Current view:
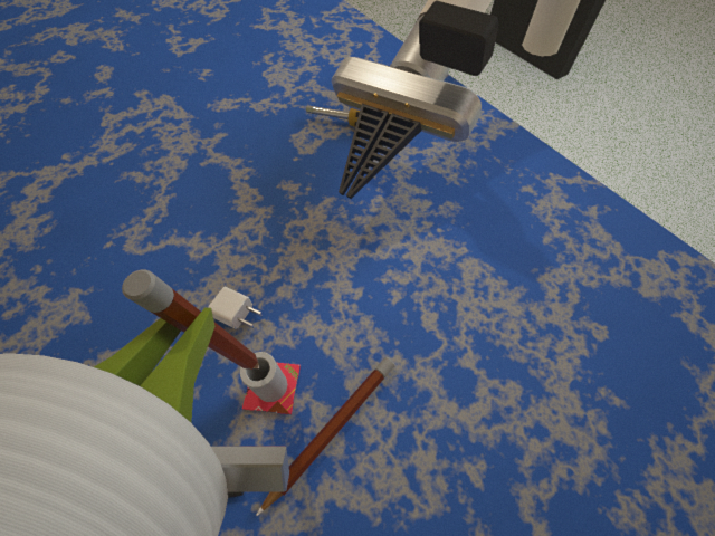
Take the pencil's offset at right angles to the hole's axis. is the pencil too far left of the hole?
no
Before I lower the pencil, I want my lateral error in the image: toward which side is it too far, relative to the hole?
The right.
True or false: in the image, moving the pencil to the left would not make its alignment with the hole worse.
True
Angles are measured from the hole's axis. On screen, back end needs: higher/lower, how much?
Higher, 5.3°
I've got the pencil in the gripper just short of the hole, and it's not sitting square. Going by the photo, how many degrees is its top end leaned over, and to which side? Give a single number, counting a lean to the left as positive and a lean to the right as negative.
1.9°
